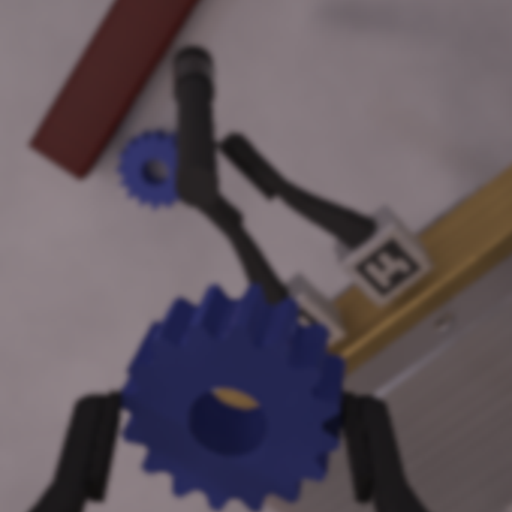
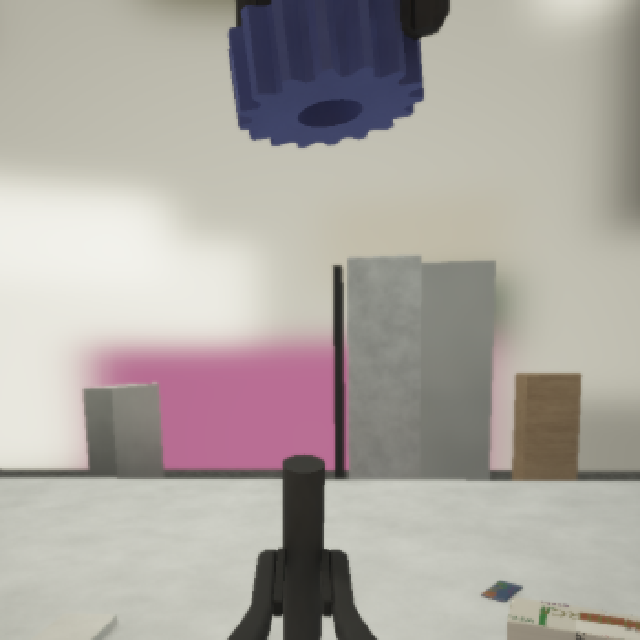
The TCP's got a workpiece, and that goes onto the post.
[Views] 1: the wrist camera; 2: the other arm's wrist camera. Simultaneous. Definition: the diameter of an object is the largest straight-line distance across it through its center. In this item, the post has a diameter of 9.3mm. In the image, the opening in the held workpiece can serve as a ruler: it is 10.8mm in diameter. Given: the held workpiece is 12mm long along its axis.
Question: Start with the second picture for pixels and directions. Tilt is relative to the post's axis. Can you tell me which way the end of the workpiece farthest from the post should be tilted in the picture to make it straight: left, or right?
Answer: Right

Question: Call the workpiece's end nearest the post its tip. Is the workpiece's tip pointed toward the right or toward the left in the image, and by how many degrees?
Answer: Toward the right, 8°

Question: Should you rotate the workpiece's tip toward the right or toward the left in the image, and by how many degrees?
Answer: Toward the left, 8°

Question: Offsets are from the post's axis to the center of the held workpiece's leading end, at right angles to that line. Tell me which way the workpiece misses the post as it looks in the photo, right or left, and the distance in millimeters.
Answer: Right, 3.9 millimeters

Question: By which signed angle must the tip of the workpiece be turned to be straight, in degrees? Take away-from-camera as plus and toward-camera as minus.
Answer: +11°

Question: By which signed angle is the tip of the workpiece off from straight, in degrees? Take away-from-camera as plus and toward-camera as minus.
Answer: -11°

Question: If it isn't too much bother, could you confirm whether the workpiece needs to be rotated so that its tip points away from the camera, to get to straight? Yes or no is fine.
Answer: Yes

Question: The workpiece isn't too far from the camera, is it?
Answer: No, it isn't.

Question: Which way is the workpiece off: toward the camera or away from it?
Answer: Toward the camera, 4.0 mm.
